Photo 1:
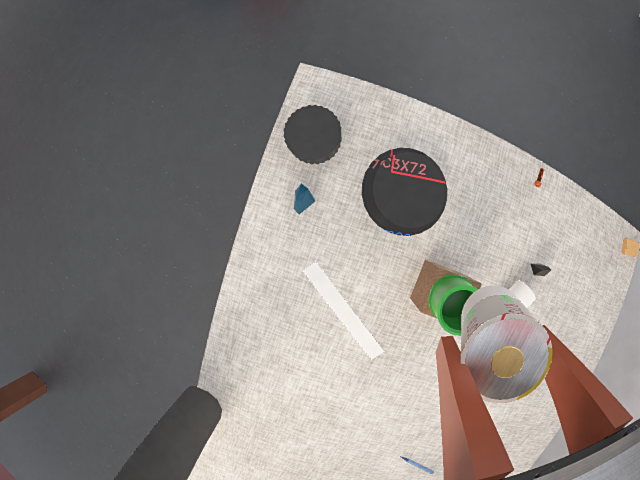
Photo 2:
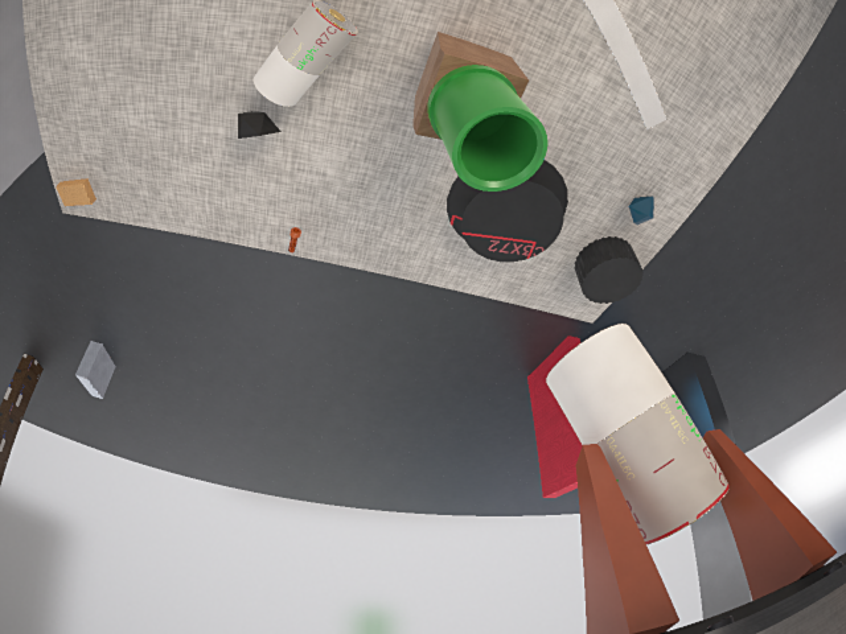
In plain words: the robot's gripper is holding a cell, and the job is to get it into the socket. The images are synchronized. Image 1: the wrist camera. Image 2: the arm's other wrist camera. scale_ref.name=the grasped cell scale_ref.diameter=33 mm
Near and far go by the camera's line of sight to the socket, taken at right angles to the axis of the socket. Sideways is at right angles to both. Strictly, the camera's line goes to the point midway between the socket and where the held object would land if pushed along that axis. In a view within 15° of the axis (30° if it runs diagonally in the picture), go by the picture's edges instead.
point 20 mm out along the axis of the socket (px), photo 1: (468, 317)

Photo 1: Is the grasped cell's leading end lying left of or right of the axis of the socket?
left

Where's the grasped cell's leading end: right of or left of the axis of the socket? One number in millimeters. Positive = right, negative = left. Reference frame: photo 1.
-5.6
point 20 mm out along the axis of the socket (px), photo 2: (517, 177)
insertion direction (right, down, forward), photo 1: [0.24, -0.03, 0.97]
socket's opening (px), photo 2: (501, 151)
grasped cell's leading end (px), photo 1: (491, 316)

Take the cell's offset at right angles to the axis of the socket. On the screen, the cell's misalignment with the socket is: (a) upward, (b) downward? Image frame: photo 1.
(a) upward

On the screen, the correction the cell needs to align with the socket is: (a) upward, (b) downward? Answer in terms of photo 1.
(b) downward
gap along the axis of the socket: 89.3 mm
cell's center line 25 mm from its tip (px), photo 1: (496, 330)

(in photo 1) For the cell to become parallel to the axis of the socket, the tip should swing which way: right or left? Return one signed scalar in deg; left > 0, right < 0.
13

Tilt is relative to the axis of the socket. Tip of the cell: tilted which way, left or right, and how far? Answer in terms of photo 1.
13° to the right

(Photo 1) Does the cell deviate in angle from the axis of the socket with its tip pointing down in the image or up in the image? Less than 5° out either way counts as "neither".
neither
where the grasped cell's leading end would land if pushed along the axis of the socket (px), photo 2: (508, 188)
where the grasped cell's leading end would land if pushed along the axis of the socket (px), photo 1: (457, 286)
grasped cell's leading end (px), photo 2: (588, 355)
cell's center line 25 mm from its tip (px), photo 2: (628, 419)
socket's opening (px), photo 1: (462, 311)

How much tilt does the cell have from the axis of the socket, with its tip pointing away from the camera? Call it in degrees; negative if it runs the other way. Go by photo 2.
-7

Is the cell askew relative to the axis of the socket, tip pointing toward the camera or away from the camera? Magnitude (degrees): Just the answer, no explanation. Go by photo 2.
7° toward
